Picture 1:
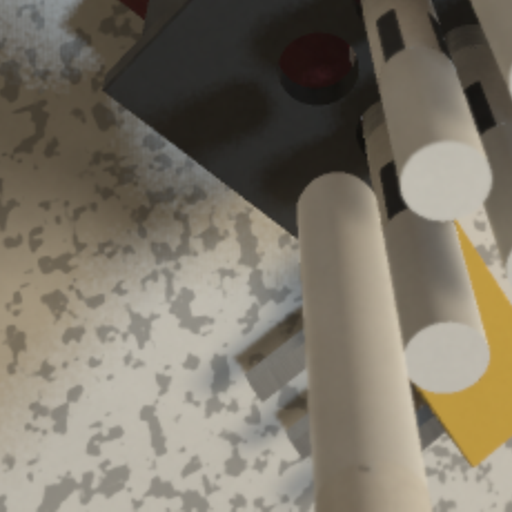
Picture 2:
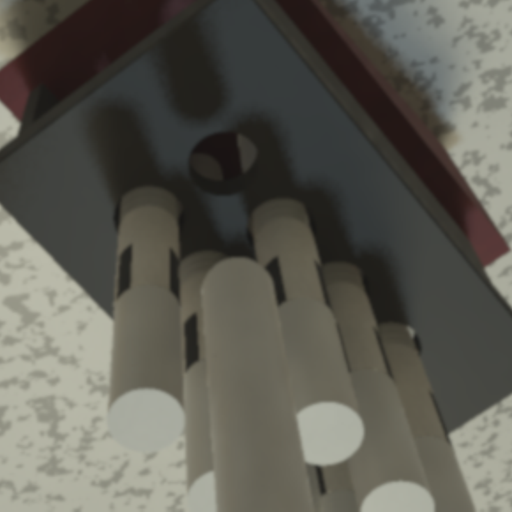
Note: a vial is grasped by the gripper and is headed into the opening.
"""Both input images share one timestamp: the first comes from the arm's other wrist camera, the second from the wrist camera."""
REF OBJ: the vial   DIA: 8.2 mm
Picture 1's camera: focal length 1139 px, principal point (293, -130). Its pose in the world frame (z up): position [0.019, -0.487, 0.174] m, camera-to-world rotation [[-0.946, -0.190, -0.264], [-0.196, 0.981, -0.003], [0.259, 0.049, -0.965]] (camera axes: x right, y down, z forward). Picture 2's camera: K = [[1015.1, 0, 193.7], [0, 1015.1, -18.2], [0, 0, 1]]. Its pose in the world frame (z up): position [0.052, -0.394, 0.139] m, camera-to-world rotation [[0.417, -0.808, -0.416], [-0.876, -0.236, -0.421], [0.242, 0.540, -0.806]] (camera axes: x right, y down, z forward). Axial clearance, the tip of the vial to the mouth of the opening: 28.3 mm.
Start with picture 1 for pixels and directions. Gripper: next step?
It's lined up and straight, so push it straight in.
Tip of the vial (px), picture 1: (336, 203)
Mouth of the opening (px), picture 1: (318, 69)
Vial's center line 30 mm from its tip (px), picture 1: (363, 434)
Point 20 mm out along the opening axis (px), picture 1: (328, 156)
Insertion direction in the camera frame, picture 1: [-0.03, -0.31, 0.95]
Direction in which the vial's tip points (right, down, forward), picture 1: [-0.03, -0.31, 0.95]
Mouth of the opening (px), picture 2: (223, 164)
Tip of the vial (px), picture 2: (236, 285)
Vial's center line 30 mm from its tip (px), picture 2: (262, 492)
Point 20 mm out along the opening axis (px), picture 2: (234, 242)
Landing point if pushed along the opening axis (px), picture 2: (221, 166)
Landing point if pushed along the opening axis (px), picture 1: (321, 71)
